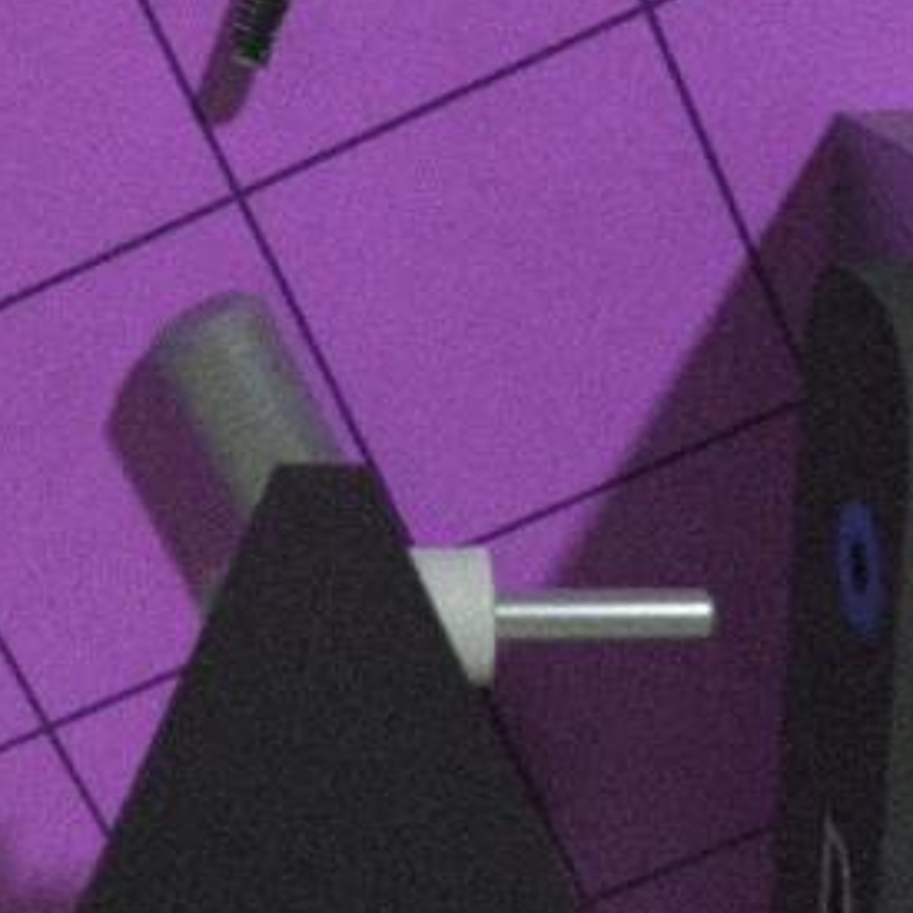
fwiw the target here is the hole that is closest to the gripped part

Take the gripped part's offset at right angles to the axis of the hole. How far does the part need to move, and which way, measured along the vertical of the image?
3.6 mm toward the top

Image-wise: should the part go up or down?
Up

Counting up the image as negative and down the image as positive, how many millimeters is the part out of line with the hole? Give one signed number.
+3.6 mm
